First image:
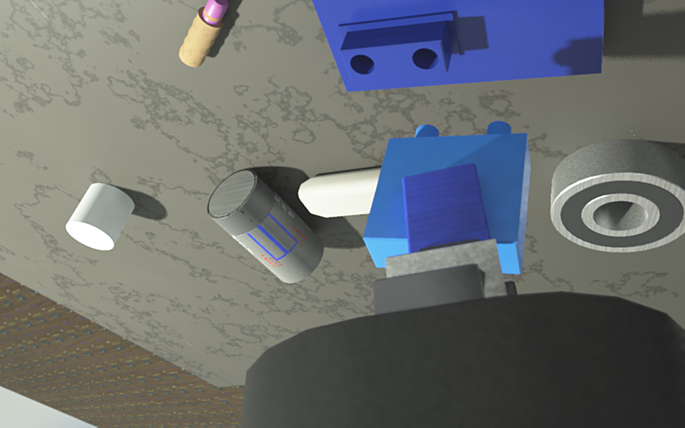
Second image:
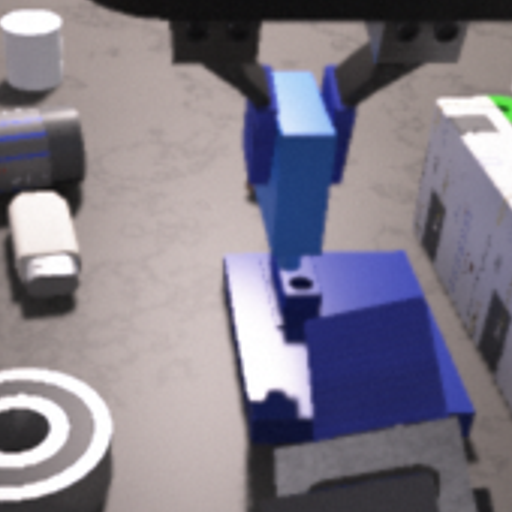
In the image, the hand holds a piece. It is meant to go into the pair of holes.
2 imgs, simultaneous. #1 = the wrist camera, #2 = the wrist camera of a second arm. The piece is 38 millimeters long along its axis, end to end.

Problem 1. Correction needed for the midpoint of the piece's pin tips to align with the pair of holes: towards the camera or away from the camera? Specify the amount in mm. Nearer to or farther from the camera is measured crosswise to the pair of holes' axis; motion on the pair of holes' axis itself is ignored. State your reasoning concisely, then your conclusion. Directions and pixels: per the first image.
The first image: tip at (463, 129), pair of holes at (393, 61)
The second image: tip at (283, 247), pair of holes at (295, 265)
Let g be the gap along the axis, d the offset away from the first image's camera, and s the offset to the right in the first image
s ≈ 21.5 mm
In the first image it looks 11.0 mm out along the axis: 0.66 g + 0.75 d - 0.07 s = 11.0
In the second image it looks -3.5 mm across the axis (right is positive): -0.99 d - 0.15 s = -3.5
Solving: g = 18.6 mm, d = 0.3 mm
So: 0.3 mm towards
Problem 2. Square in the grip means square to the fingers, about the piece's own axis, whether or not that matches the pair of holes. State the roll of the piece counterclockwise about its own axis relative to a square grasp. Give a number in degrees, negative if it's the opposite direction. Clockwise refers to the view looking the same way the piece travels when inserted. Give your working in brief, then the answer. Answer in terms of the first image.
Across its tip, its midline runs from (417, 131) to (511, 127)
Square in the fingers, that would run from (417, 131) to (511, 127)
So it's rolled about 0°
So: 0
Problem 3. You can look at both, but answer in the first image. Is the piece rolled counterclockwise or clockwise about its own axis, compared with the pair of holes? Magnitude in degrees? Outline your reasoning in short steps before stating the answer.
Across its tip, its midline runs from (417, 131) to (511, 127)
Matched to the pair of holes, that would run from (417, 131) to (511, 127)
So it's rolled about 0°
So: 0 deg
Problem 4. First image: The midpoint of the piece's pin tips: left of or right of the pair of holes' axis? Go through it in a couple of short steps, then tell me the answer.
Tip at (463, 129), pair of holes at (393, 61)
Gap along the axis ≈ 18.8 mm
Pushed straight in, it lands at (471, 79)
Its miss has a component of 80.4 px right
Scale that way ≈ 3.73 px/mm
Offset = 80.4 / 3.73 = 21.6 mm
So: Right
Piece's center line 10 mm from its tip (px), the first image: (457, 159)
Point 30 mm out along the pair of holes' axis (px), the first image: (369, 142)
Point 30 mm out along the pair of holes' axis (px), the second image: (306, 167)
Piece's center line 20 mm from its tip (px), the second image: (290, 174)
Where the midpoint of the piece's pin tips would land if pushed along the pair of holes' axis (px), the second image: (277, 308)
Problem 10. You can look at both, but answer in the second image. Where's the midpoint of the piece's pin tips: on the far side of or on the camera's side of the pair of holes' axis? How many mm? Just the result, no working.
21.2 mm to the camera's side
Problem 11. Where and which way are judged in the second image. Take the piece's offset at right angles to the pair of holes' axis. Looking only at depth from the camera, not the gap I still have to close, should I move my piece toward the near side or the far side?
Toward the far side.
